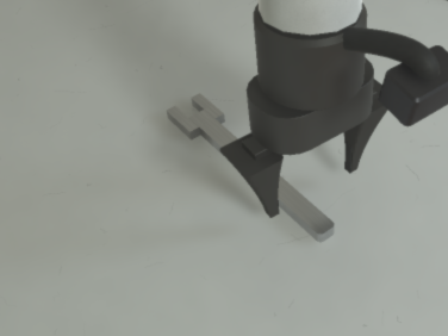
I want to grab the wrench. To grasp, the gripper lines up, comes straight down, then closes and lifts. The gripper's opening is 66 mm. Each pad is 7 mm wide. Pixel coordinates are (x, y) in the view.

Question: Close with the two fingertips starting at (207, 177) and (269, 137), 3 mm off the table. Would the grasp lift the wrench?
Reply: Yes
